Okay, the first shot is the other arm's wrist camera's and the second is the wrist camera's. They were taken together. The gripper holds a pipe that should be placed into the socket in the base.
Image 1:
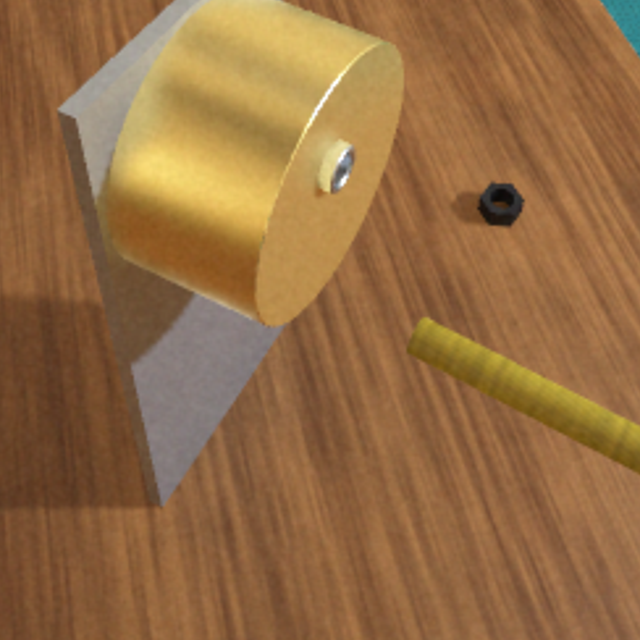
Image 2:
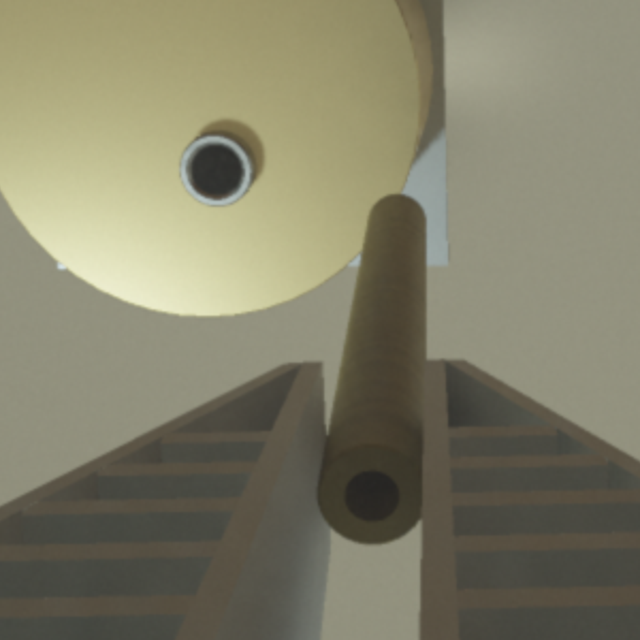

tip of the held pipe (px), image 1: (416, 335)
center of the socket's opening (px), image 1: (344, 170)
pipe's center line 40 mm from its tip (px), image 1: (598, 428)
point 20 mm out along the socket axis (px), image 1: (422, 203)
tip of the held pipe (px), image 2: (397, 222)
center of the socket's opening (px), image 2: (215, 171)
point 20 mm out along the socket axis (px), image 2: (186, 199)
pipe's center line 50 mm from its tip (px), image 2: (385, 345)
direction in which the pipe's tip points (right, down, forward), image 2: [0.00, -0.24, 0.97]
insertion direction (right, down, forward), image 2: [0.06, -0.25, 0.97]
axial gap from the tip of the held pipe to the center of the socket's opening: 33.6 mm
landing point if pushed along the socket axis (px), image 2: (413, 171)
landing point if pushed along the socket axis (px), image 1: (271, 269)
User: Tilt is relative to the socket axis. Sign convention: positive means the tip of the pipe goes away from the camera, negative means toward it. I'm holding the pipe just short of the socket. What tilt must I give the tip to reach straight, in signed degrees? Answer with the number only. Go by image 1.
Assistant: -1.5
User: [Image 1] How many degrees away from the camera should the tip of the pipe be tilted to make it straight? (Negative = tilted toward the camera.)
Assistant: -1.5°
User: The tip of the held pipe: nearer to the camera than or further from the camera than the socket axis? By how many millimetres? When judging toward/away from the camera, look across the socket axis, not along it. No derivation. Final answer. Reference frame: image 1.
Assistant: nearer, 18.2 mm
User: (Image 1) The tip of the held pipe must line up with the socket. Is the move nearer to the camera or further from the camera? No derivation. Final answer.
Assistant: further
